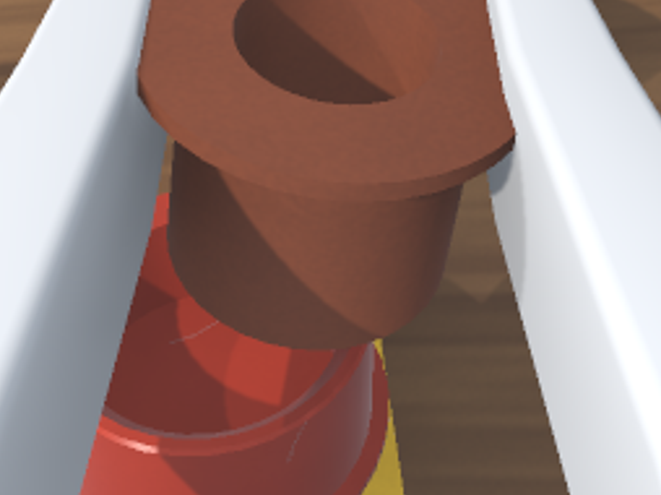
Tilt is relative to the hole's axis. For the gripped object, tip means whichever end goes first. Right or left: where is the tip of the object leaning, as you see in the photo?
left

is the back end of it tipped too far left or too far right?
right

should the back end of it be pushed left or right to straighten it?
left

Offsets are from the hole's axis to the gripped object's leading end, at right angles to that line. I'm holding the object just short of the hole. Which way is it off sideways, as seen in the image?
Right.

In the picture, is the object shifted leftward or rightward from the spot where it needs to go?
It's shifted rightward.

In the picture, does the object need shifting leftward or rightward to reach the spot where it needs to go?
It needs shifting leftward.

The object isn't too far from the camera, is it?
No, it isn't.
